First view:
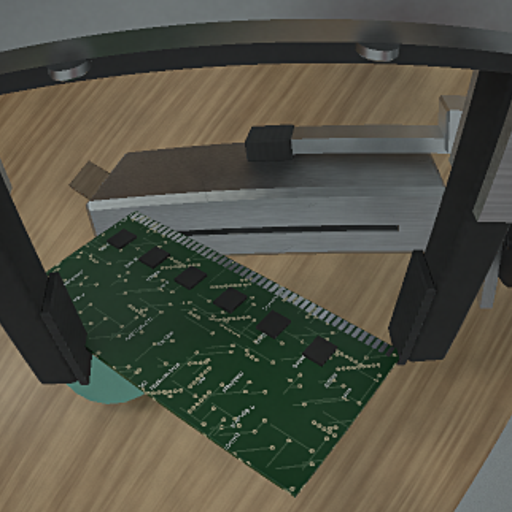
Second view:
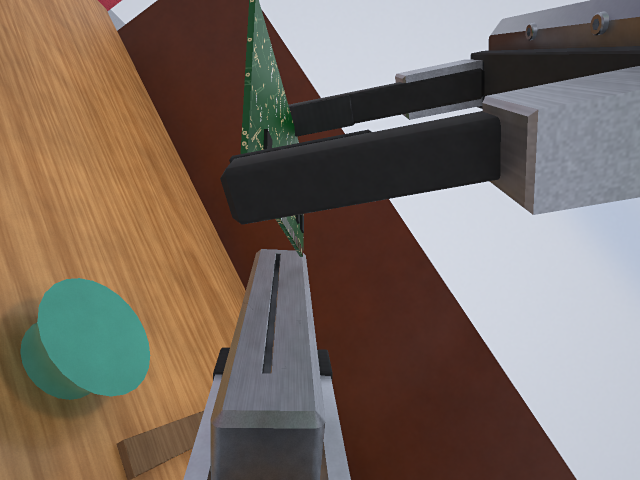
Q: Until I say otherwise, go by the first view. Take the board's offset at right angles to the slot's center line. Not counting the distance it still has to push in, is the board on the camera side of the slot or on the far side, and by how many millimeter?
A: On the camera side, 3 mm.

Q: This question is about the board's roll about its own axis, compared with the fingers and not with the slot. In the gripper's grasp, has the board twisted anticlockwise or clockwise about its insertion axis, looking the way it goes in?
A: Clockwise

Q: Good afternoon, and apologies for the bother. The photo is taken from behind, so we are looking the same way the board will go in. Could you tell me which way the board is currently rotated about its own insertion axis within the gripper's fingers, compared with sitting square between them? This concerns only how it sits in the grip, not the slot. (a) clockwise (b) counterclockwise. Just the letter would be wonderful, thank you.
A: a

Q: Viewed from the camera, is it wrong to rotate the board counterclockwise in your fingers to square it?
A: No

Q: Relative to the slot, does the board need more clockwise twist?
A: No.

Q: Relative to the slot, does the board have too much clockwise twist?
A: Yes.

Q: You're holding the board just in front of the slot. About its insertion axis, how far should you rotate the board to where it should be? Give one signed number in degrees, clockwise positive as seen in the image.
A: -10°

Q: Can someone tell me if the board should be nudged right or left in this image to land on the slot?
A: It should be nudged left.

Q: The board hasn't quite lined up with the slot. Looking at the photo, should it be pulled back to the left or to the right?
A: It should be pulled back to the left.

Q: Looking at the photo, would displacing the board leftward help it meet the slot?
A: Yes

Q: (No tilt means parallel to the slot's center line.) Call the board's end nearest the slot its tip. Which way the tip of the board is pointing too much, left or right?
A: It points too much to the right.

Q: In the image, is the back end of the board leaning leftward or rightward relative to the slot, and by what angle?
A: Leftward, 29°

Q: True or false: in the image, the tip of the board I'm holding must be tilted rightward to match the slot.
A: False

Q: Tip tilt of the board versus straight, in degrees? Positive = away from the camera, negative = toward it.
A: -11°

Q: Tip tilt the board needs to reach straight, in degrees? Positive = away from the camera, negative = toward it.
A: +11°
